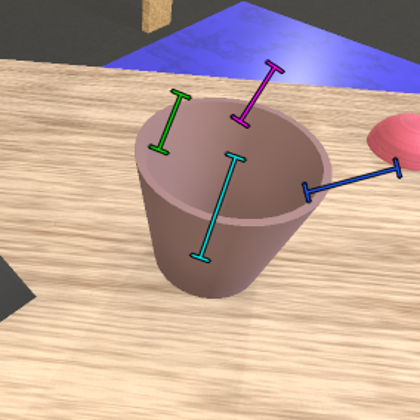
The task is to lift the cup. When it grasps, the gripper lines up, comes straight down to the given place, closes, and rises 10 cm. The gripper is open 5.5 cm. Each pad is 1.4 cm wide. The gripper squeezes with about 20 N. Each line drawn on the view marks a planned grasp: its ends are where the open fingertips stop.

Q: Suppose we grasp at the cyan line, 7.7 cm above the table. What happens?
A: The fingers miss it, and close on air.
